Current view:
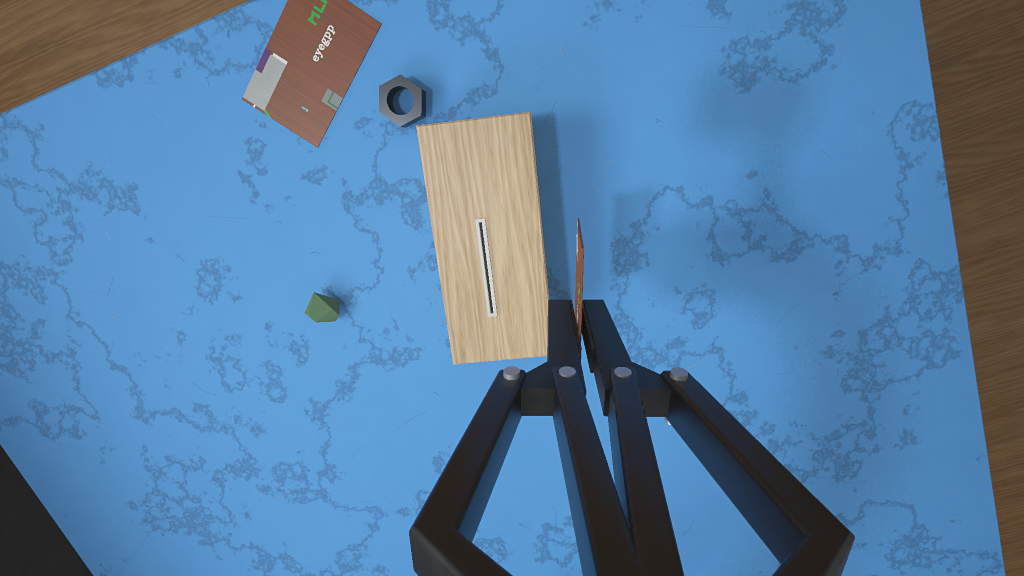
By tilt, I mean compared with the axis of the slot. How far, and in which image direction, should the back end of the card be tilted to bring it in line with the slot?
4.6° to the right
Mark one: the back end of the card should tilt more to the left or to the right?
right
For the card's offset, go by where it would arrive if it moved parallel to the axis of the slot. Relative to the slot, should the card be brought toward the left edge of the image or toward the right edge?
It should be brought toward the left edge.
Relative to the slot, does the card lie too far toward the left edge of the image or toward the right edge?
It lies too far toward the right edge.
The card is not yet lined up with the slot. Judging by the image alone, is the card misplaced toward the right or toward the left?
Toward the right
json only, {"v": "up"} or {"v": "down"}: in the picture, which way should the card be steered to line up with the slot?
{"v": "down"}
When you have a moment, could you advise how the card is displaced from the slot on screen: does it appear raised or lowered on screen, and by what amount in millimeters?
Raised, 7.9 mm
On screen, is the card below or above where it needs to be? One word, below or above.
above
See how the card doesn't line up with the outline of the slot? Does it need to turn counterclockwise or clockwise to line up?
counterclockwise
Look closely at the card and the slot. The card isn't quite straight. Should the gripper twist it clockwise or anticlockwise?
anticlockwise
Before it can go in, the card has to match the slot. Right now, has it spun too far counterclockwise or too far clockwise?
clockwise
